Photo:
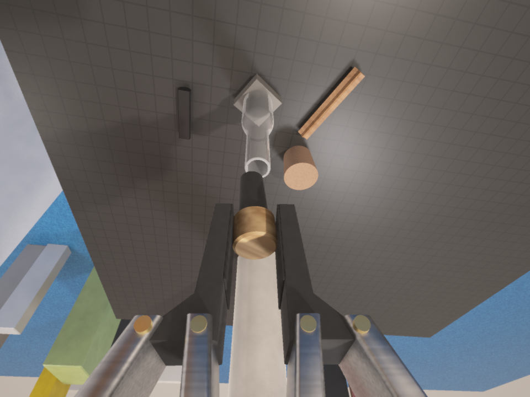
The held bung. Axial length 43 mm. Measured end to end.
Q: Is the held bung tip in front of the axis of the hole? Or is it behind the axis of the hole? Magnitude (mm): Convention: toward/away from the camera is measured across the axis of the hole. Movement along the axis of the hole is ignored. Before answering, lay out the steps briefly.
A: Tip at x=251, y=180, hole at x=257, y=168
Gap along the axis ≈ 31.0 mm
Pushed straight in, it lands at x=252, y=148
Its miss has a component of 19.8 px toward the viewer
Scale that way ≈ 1.34 px/mm
Offset = 19.8 / 1.34 = 14.8 mm
Answer: 14.8 mm in front
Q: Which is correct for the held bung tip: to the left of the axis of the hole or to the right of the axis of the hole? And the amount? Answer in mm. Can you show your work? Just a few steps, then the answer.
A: Tip at x=251, y=180, hole at x=257, y=168
Gap along the axis ≈ 31.0 mm
Pushed straight in, it lands at x=252, y=148
Its miss has a component of 5.5 px to the left
Scale that way ≈ 1.6 px/mm
Offset = 5.5 / 1.6 = 3.4 mm
Answer: 3.4 mm left
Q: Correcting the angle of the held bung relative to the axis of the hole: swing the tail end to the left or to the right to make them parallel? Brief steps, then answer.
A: Tip at x=251, y=180
30 mm back along its center line: x=254, y=223
If it were straight, that would be at x=250, y=222
The difference has a component of 3.8 px to the right
At about 2.26 px/mm, that's 3.8 / 2.26 = 1.7 mm
Its tail end leans asin(1.7 / 30) = 3° that way, so its tip points to the left
Answer: Left
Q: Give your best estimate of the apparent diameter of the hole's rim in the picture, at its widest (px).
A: 21
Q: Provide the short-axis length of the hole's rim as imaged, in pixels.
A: 17
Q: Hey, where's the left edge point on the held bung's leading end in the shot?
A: x=240, y=180
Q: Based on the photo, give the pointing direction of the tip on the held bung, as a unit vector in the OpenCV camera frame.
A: [-0.07, -0.69, 0.72]
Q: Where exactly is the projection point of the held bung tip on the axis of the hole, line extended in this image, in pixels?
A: x=257, y=201
